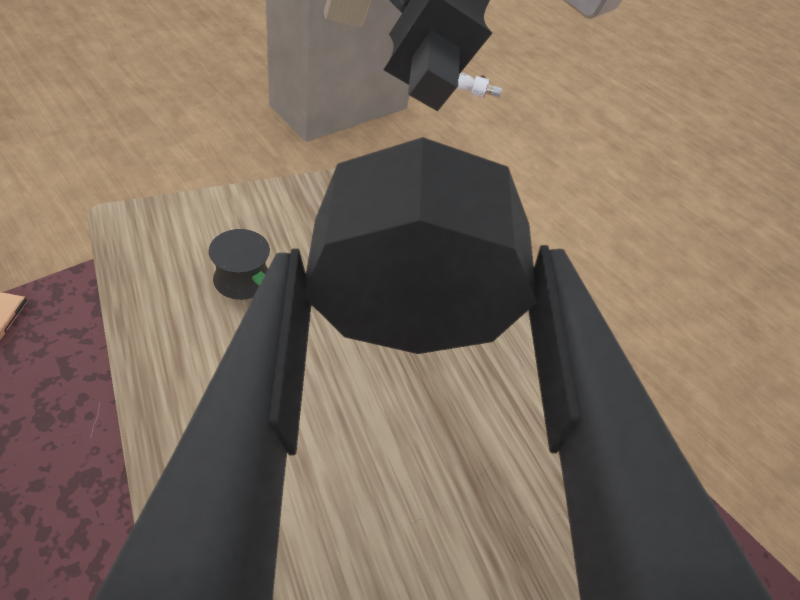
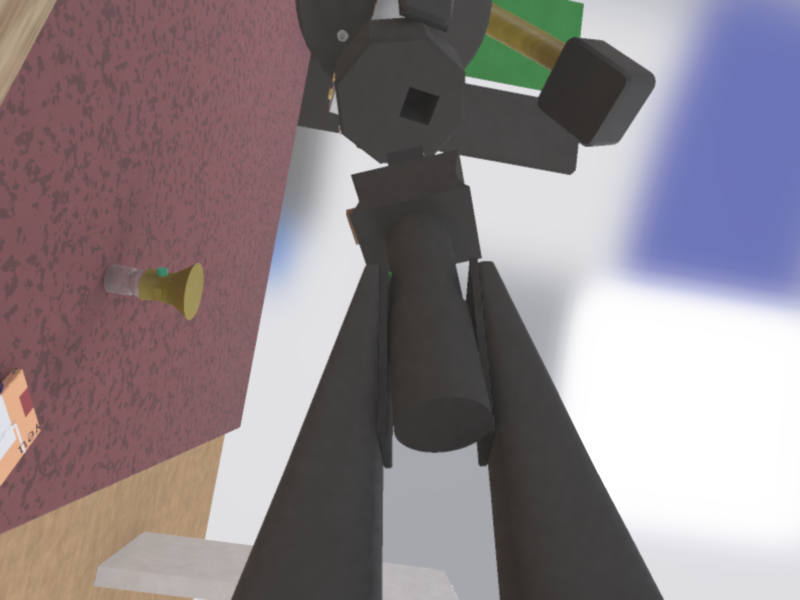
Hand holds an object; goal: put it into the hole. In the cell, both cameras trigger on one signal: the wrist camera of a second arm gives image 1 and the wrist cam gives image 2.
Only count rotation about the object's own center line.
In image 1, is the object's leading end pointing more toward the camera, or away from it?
Toward
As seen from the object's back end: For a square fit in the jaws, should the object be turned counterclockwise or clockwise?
Clockwise
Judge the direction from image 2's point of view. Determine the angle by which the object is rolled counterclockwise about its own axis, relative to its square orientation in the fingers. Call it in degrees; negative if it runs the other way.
11
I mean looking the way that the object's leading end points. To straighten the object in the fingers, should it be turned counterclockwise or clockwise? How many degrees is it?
Clockwise, 11°
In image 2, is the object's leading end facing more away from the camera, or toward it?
Away
